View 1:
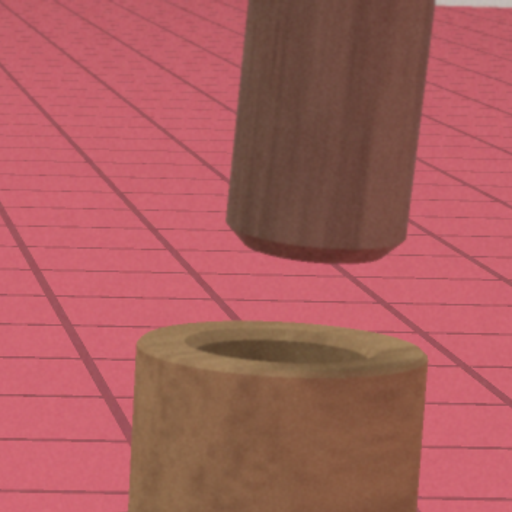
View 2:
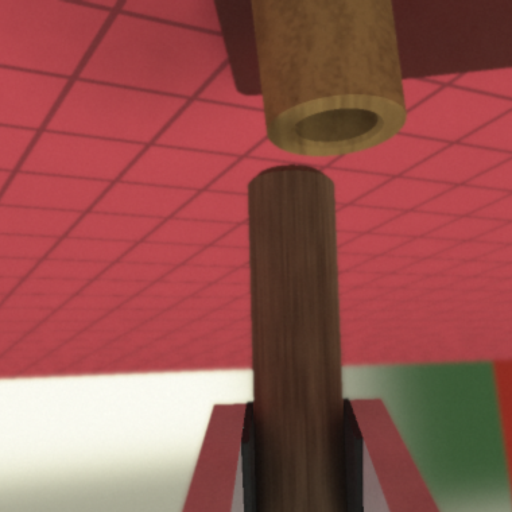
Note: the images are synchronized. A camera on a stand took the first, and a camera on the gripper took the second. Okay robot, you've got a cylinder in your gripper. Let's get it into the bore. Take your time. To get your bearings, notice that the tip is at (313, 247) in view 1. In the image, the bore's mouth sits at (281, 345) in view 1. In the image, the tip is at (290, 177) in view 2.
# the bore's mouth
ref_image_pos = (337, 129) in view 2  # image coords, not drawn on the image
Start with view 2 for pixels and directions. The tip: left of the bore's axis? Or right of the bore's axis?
Left

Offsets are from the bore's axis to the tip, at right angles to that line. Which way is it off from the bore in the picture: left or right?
Left

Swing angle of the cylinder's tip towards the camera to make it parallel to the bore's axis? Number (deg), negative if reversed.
+1

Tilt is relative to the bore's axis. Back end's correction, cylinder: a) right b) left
a

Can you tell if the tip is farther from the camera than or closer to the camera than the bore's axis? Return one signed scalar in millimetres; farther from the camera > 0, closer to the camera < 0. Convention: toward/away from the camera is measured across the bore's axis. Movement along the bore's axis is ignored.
-5.9
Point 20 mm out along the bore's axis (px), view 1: (297, 97)
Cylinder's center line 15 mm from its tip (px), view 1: (335, 52)
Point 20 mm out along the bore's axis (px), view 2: (351, 244)
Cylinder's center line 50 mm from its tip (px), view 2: (301, 495)
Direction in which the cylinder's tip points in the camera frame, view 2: [-0.04, -0.99, 0.13]
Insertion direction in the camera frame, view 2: [-0.12, -0.99, 0.11]
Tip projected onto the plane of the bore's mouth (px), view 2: (284, 120)
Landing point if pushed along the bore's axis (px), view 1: (305, 369)

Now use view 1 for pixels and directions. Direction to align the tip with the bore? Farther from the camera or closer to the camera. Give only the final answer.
Farther
